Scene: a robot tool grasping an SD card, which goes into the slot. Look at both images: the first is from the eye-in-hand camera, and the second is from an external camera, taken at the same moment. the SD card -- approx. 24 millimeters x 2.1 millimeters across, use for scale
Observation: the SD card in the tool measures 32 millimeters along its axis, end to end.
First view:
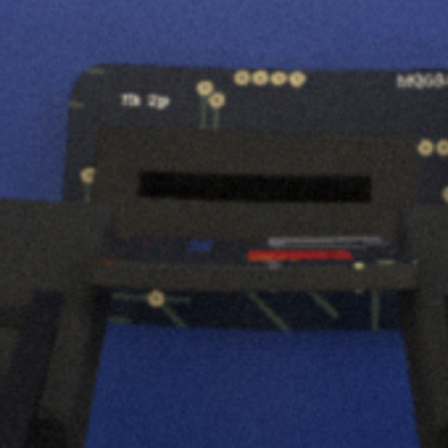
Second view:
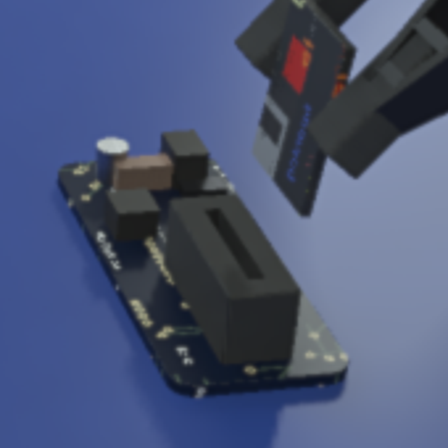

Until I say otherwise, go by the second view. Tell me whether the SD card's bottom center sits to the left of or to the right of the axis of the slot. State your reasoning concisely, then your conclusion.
Bottom at [280, 185], slot at [234, 243]
Gap along the axis ≈ 10.9 mm
Pushed straight in, it lands at [273, 238]
Its miss has a component of 38.4 px right
Scale that way ≈ 5.7 px/mm
Offset = 38.4 / 5.7 = 6.7 mm
=> right
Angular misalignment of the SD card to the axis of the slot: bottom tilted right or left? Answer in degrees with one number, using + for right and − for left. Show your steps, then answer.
Bottom at [280, 185]
30 mm back along its center line: [322, 28]
If it were straight, that would be at [299, 30]
The difference has a component of 22.3 px right
At about 5.99 px/mm, that's 22.3 / 5.99 = 3.7 mm
Its rear end leans asin(3.7 / 30) = 7° that way, so its bottom points left
=> -7
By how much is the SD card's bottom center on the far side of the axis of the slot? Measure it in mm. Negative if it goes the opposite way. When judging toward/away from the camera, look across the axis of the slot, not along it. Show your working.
Bottom at [280, 185], slot at [234, 243]
Gap along the axis ≈ 10.9 mm
Pushed straight in, it lands at [273, 238]
Its miss has a component of 9.1 px to the far side
Scale that way ≈ 2.77 px/mm
Offset = 9.1 / 2.77 = 3.3 mm
=> 3.3
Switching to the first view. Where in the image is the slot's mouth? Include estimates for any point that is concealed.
[254, 188]
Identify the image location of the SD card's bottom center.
[255, 248]
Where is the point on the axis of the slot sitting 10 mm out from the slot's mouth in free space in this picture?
[253, 177]
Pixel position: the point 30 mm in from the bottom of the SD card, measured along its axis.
[254, 276]
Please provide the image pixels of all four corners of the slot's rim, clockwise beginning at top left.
[138, 169], [371, 175], [371, 203], [137, 197]
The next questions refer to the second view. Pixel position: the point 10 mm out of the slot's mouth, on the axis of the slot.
[239, 194]
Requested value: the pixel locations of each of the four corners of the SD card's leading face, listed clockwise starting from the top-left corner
[250, 153], [261, 154], [310, 217], [299, 217]
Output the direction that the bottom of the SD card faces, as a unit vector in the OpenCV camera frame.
[-0.15, 0.87, 0.48]
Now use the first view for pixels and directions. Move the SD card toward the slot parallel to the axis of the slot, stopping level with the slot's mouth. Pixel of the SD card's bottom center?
[256, 254]
